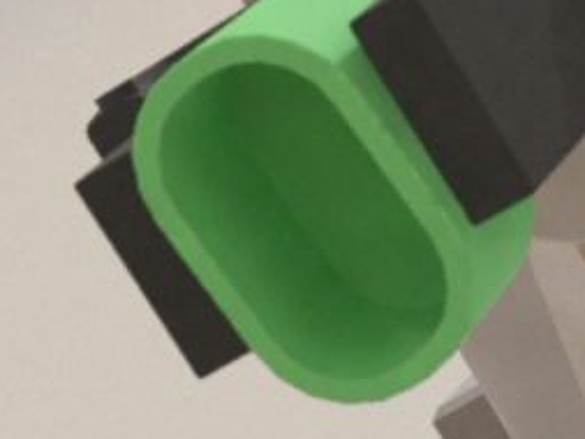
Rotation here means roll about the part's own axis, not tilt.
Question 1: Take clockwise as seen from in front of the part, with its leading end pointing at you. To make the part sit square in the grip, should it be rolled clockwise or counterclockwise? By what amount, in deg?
4 deg clockwise
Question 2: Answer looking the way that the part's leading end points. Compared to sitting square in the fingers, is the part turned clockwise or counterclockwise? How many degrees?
4 deg clockwise
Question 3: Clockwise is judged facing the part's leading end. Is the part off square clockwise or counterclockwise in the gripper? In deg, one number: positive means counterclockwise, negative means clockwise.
4
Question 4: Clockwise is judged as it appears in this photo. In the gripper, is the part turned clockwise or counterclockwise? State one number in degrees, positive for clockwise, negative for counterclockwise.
-4
